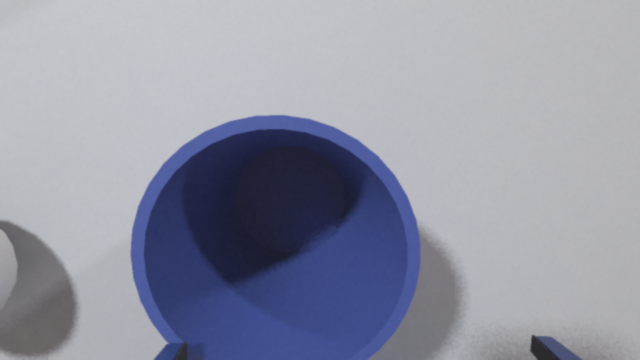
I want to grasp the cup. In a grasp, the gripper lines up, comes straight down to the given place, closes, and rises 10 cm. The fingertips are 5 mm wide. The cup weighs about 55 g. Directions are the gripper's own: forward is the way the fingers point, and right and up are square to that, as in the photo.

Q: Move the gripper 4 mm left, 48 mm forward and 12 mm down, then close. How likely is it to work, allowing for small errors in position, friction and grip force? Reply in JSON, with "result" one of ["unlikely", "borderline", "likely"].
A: {"result": "unlikely"}

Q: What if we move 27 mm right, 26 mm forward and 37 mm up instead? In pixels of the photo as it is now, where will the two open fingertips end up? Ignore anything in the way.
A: (288, 196) and (581, 192)
